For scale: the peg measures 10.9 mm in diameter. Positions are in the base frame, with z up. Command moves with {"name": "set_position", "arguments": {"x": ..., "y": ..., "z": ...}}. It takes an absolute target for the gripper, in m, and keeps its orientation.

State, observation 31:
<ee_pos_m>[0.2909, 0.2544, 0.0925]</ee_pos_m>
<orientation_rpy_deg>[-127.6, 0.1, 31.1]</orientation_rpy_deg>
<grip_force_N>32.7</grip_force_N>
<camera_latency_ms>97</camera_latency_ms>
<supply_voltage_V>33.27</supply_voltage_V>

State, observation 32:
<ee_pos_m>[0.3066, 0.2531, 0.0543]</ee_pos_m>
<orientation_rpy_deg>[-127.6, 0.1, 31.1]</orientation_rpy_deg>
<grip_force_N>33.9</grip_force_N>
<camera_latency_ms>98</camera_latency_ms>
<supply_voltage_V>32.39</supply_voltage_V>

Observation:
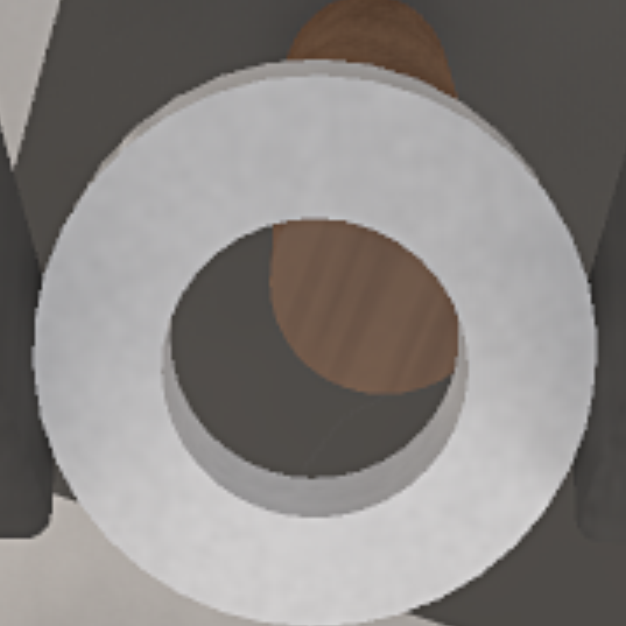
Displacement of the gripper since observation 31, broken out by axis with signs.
[0.0157, -0.0013, -0.0382]
